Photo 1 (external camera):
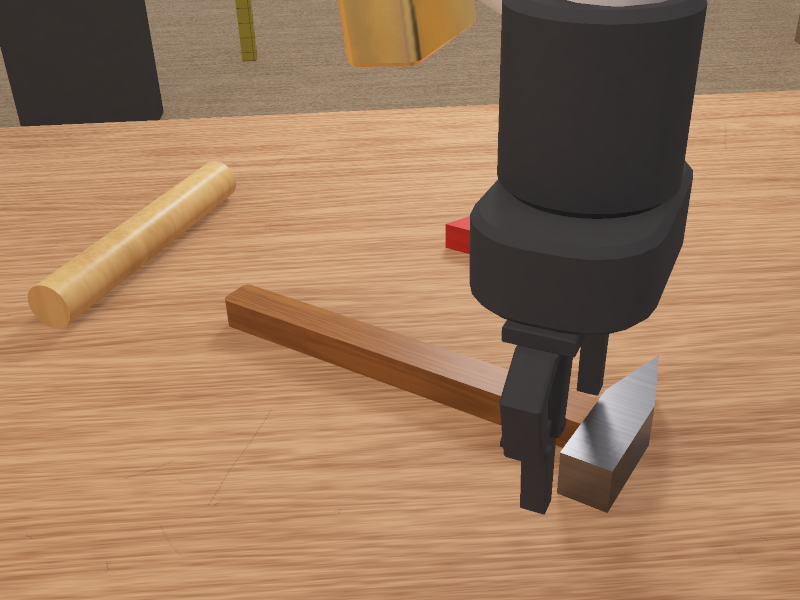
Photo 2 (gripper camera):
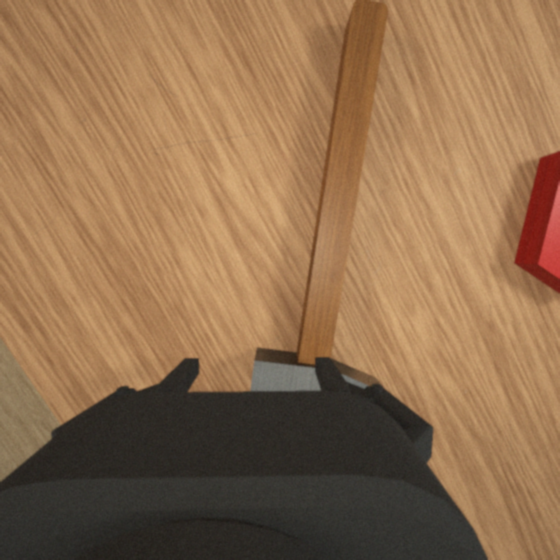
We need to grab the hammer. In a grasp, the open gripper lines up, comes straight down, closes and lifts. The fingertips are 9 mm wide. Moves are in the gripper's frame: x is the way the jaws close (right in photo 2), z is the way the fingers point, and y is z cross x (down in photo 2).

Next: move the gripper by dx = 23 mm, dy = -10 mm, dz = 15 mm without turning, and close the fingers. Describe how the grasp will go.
It's held firmly, and lifts cleanly.

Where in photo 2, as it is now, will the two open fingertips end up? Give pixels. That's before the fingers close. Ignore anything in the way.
(243, 338) and (348, 338)

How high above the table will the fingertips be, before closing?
11 mm

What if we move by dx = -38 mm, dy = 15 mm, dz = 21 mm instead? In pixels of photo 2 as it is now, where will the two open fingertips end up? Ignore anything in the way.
(149, 375) and (251, 374)

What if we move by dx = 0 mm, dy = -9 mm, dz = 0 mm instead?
(198, 349) and (315, 349)

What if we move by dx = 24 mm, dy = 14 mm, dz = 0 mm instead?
(242, 388) and (355, 387)

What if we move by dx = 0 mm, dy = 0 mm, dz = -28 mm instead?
(181, 393) and (324, 392)

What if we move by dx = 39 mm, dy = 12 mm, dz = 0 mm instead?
(268, 385) and (382, 384)

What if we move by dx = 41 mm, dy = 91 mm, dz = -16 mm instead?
(271, 539) and (391, 536)
